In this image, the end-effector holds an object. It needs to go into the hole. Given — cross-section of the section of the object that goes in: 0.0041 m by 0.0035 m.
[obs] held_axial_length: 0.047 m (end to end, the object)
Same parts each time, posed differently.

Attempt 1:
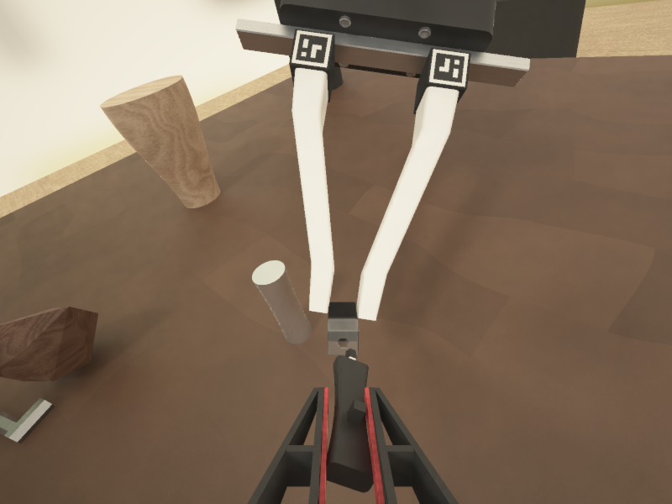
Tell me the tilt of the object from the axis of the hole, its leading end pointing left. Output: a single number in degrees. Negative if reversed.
-3
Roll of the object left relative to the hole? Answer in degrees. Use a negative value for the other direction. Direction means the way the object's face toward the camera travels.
-22
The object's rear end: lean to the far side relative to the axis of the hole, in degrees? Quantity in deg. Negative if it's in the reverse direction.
0
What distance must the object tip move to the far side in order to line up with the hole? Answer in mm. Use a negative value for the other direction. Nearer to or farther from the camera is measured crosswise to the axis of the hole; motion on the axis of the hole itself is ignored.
1
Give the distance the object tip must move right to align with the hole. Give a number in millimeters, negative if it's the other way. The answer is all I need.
-3
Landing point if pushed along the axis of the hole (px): [350, 339]

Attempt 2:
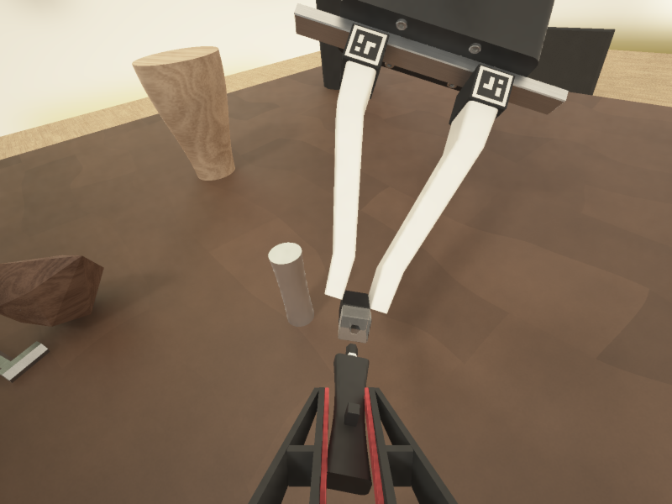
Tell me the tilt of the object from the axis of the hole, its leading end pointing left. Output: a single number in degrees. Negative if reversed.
-3
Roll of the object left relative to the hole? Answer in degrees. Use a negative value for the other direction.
-2
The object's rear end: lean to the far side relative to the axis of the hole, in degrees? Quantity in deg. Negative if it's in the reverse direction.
5
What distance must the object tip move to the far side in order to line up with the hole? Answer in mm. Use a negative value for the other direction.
2
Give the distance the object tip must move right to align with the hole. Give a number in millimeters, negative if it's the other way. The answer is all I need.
1
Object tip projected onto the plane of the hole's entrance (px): [351, 324]

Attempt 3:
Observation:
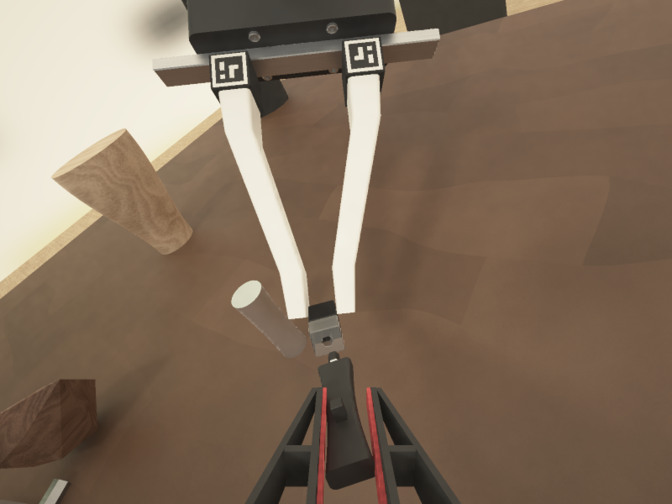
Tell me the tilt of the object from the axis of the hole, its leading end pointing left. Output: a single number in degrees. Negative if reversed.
0
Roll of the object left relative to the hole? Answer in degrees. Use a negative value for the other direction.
4
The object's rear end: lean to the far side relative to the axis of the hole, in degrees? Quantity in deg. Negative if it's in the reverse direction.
0
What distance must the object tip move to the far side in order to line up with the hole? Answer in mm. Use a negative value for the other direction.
0
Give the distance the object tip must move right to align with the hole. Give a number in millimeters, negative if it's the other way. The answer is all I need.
-1
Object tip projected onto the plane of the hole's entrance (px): [331, 341]

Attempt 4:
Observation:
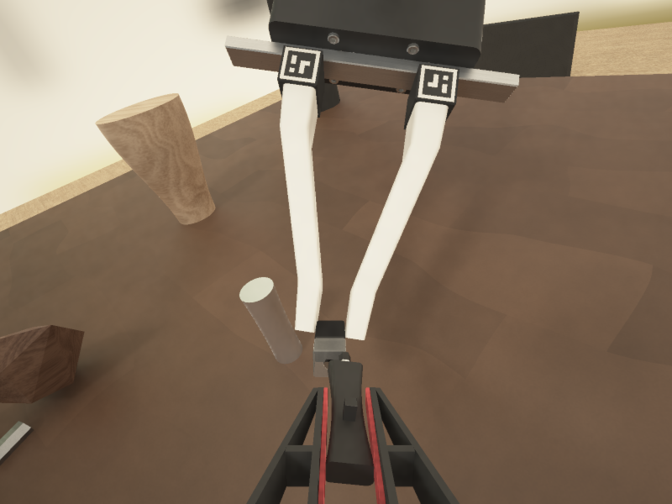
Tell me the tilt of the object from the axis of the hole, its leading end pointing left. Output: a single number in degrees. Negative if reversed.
0
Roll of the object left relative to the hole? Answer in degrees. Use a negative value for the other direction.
-7
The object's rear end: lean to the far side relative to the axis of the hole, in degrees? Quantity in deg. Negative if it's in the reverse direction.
0
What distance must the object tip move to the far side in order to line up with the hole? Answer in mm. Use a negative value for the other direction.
4
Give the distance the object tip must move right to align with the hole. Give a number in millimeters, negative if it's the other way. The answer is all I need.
-5
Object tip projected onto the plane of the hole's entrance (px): [344, 354]

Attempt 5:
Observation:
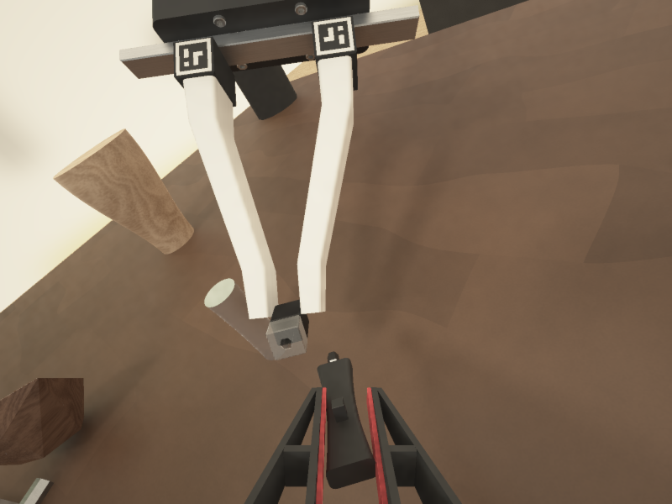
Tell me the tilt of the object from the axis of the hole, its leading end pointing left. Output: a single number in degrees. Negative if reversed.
4
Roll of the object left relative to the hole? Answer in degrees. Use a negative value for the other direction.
0
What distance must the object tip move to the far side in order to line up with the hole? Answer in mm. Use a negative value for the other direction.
-4
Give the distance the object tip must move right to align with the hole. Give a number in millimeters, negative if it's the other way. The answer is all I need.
-16
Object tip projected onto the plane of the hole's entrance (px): [332, 355]

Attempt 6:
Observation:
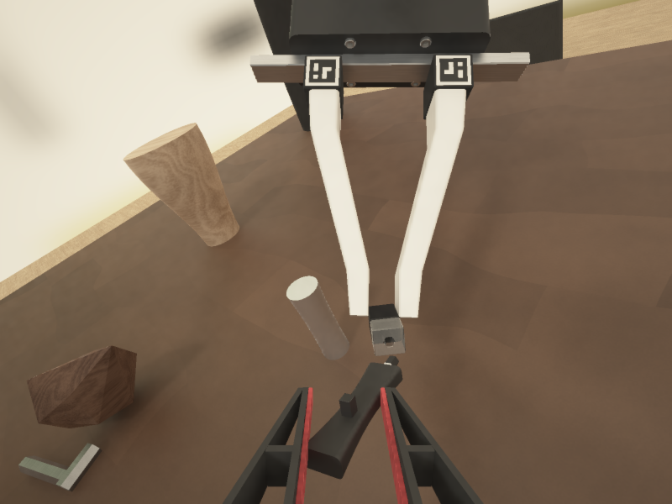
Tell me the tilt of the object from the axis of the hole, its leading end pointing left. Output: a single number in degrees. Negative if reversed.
-29
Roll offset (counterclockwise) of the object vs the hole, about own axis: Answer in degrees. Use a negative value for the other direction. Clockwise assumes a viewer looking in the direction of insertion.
2
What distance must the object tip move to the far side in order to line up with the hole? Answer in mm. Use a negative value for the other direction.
-1
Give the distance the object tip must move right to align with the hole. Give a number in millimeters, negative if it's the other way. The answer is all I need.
0
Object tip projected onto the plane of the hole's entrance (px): [389, 344]

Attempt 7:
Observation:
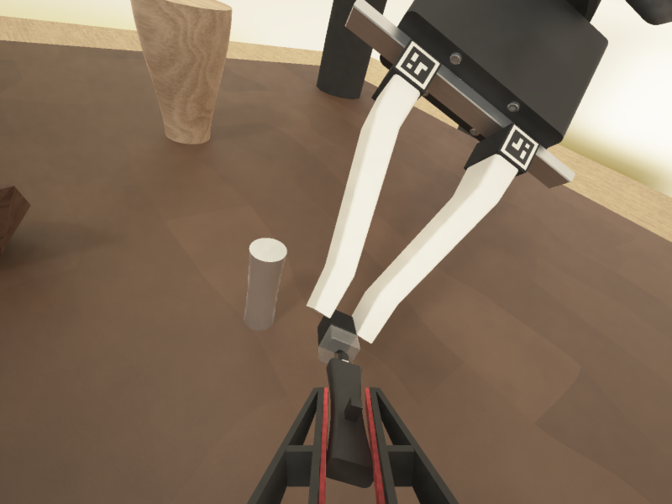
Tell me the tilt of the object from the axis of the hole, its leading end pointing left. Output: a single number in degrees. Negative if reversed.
-3
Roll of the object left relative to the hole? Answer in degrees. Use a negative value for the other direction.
6
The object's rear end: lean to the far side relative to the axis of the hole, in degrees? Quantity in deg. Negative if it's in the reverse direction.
-4
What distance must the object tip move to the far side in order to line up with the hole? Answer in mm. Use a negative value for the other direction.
1
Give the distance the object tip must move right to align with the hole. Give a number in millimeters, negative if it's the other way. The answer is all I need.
-1
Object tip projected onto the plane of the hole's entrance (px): [342, 352]

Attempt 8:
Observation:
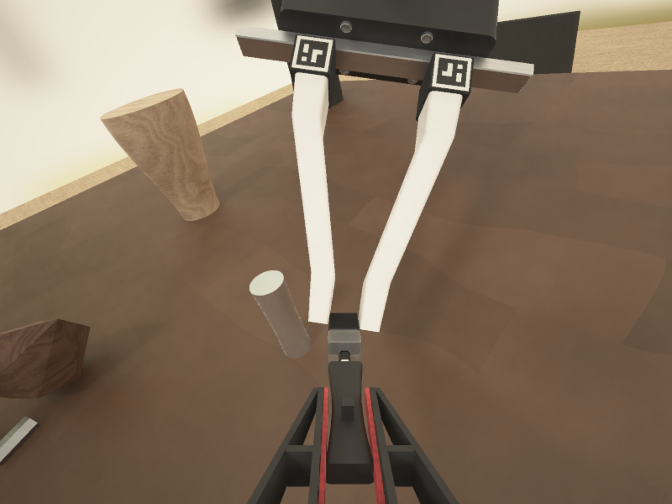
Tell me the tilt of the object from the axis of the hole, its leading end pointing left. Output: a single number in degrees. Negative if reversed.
0
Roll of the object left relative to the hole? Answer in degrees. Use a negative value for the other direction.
0
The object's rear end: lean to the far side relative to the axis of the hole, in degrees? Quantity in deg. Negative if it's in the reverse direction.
0
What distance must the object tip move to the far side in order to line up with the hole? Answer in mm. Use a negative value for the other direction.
0
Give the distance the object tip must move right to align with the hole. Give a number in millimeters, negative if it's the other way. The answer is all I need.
0
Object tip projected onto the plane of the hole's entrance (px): [344, 355]
